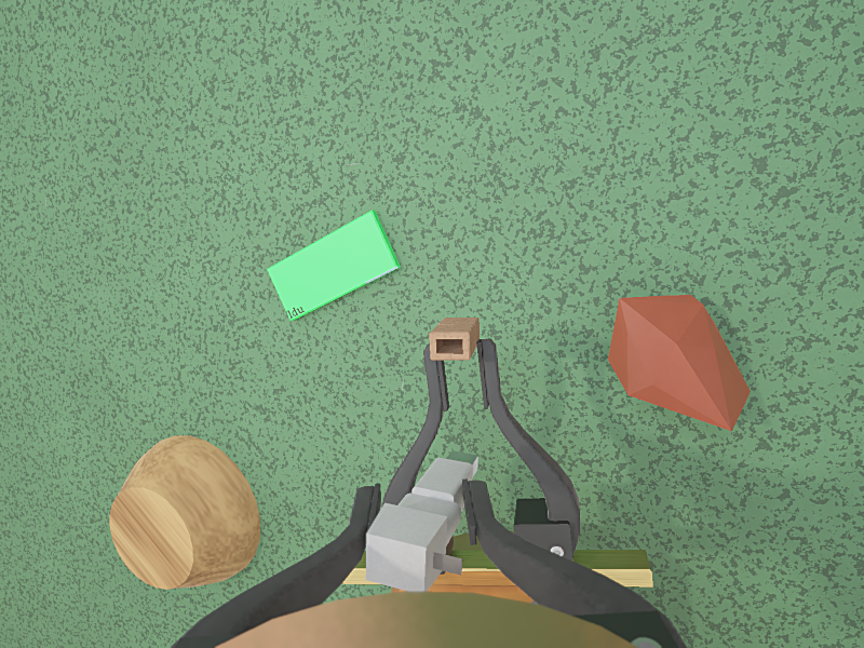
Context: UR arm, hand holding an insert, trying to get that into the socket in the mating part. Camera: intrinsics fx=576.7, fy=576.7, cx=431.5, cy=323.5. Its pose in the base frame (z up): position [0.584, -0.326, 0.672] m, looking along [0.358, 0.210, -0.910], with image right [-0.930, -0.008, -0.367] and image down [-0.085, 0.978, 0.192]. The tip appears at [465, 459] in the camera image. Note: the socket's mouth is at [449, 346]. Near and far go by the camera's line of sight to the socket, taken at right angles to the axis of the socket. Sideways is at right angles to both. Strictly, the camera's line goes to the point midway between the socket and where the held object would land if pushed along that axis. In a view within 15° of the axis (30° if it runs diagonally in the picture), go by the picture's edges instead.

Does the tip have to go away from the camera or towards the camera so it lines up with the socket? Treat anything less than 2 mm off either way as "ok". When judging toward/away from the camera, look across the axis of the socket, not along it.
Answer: towards
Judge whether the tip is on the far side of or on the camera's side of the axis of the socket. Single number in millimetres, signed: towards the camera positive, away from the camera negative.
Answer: -24
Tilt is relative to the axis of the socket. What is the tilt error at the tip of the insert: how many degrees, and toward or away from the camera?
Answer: 3° toward the camera
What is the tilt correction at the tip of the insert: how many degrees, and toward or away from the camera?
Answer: 3° away from the camera
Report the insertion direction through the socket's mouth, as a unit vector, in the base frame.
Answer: [0.18, 0.02, -0.98]
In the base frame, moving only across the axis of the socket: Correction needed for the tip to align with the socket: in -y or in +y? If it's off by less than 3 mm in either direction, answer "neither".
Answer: -y
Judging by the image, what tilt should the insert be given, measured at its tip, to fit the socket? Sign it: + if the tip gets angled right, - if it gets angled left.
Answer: -7°
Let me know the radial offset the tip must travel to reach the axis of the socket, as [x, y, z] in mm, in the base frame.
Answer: [6.7, -28.6, 0.7]
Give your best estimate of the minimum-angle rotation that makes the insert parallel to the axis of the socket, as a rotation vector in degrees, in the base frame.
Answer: [0, -8, 0]
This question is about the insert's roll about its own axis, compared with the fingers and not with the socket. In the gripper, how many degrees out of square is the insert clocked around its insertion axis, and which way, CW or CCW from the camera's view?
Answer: 5° CW
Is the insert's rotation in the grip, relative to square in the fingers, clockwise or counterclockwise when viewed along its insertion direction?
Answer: Clockwise
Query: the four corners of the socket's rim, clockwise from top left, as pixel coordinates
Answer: [435, 339], [462, 338], [463, 353], [436, 353]
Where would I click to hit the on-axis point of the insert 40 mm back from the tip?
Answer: [412, 537]
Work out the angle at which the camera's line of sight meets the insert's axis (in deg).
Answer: 29 degrees
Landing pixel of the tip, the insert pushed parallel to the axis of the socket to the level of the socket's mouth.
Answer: [470, 443]
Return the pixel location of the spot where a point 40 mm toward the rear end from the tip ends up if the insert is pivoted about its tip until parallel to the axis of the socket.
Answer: [437, 540]
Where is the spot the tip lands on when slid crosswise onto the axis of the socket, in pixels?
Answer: [442, 356]
